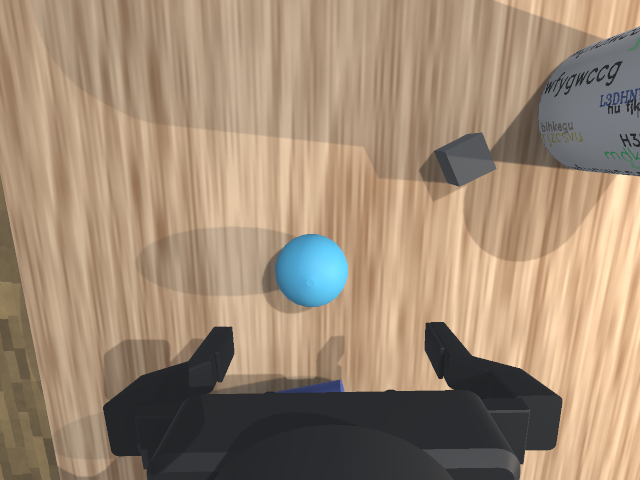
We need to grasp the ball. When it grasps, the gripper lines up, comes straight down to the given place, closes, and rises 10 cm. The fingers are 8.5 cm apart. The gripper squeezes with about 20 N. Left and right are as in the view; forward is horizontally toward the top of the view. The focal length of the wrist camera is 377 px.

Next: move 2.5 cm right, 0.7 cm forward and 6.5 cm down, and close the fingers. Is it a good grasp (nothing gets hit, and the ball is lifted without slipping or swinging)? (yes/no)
no

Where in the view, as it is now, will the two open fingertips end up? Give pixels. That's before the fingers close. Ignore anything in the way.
[298, 276] and [439, 273]

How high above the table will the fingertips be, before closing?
2.8 cm

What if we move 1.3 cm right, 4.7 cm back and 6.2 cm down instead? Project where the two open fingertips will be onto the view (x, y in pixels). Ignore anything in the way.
[281, 357] and [415, 354]

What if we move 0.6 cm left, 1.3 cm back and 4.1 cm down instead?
[240, 324] and [393, 321]

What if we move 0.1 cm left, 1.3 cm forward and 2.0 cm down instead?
[240, 296] and [414, 292]
